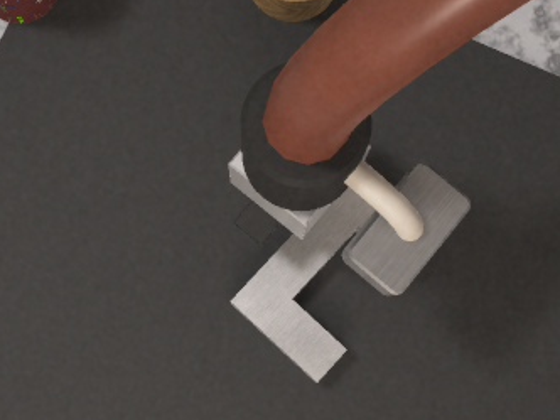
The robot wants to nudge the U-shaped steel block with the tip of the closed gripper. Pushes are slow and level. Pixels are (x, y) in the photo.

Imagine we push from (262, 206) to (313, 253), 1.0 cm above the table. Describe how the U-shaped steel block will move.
It slides along with almost no turn.
